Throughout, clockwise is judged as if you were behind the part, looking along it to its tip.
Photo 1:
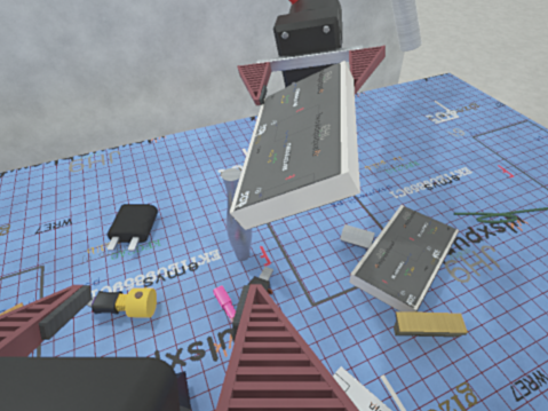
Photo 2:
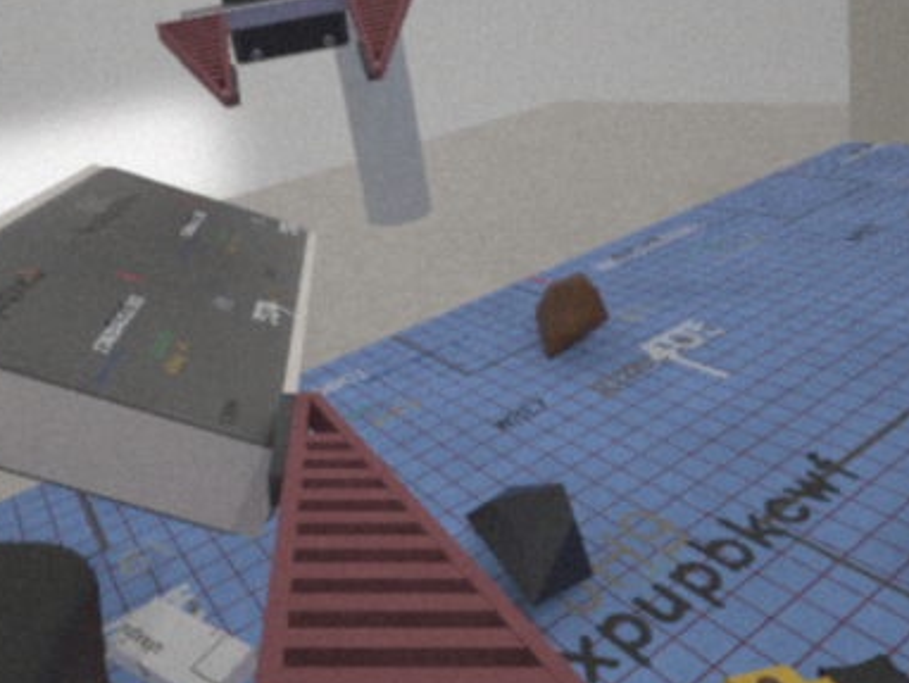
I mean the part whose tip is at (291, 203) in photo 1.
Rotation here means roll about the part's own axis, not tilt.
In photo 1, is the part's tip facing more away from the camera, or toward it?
toward
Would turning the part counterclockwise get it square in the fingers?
yes
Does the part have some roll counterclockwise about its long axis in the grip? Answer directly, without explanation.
no
